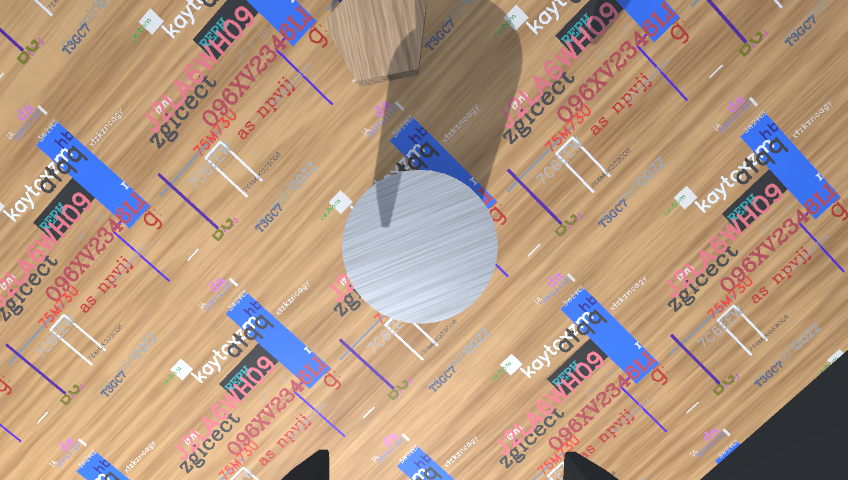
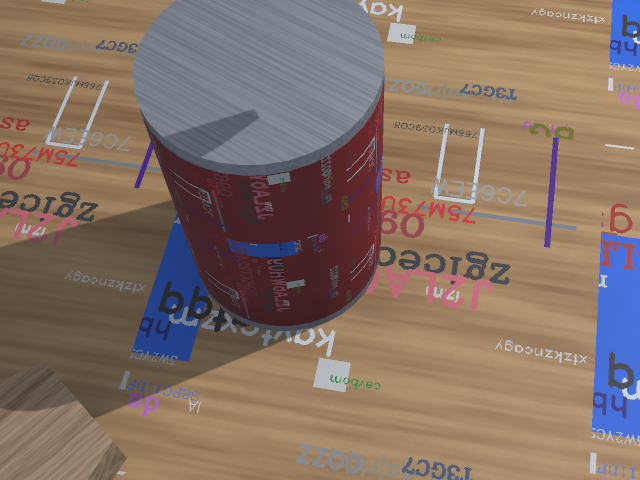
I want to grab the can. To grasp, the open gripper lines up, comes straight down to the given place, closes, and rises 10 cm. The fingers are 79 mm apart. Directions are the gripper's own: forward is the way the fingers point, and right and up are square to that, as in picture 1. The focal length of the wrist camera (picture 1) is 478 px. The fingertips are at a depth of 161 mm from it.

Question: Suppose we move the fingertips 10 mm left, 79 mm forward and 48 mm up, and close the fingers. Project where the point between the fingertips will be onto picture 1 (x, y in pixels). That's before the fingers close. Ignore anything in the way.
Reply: [419, 276]

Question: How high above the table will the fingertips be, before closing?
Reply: 106 mm

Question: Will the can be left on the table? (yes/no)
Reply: no

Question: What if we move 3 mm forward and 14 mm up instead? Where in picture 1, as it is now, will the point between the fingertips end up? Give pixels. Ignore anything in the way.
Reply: [447, 421]

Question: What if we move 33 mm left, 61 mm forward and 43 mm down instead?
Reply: [368, 471]
